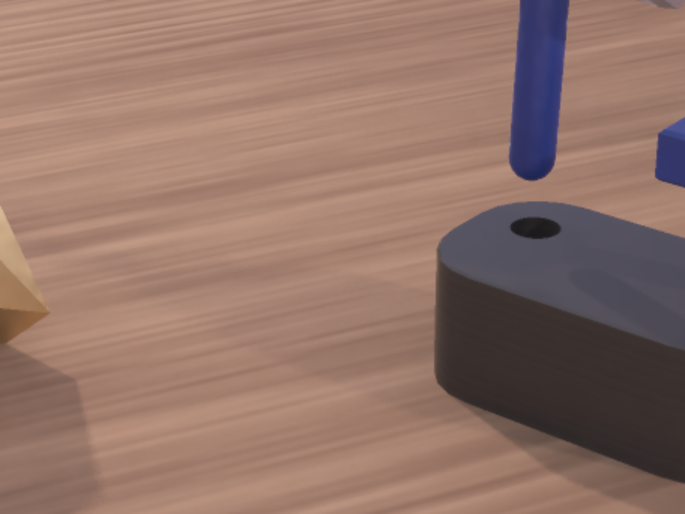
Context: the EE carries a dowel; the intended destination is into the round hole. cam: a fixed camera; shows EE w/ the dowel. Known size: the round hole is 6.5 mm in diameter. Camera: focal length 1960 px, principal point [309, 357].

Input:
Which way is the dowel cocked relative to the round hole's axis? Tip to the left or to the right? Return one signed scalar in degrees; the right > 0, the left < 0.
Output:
-2
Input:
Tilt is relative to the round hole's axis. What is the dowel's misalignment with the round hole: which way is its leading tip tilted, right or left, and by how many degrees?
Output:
Left, 2 degrees
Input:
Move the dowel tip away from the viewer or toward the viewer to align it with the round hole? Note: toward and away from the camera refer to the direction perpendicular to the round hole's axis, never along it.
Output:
away
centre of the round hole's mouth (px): [535, 227]
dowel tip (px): [530, 177]
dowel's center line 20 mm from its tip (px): [542, 25]
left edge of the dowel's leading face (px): [519, 177]
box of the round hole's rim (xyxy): [510, 217, 561, 238]
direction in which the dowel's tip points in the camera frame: [-0.01, 0.85, 0.53]
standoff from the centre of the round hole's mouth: 0.9 cm
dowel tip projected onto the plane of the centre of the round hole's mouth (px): [527, 240]
